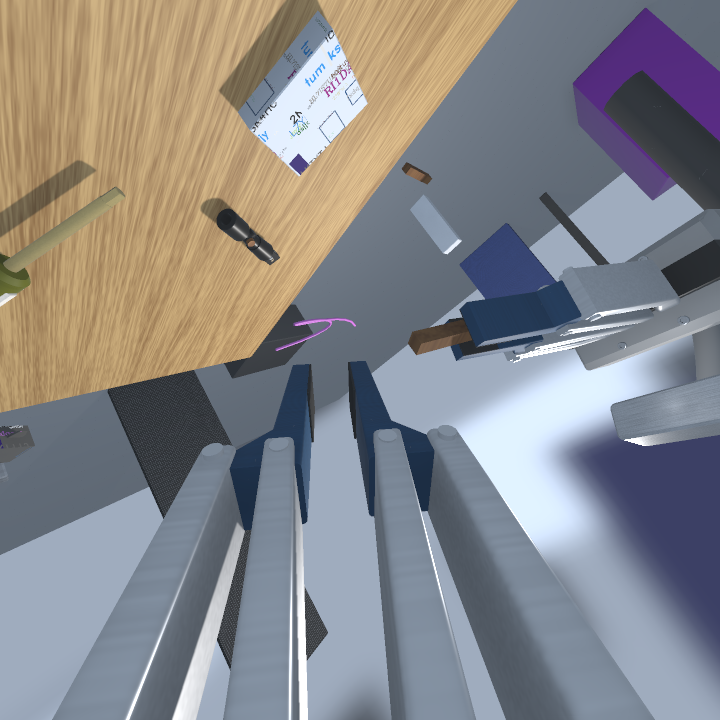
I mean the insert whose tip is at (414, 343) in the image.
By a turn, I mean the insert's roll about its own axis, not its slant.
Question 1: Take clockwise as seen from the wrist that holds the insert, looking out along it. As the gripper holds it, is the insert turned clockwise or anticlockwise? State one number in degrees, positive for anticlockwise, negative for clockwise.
-18
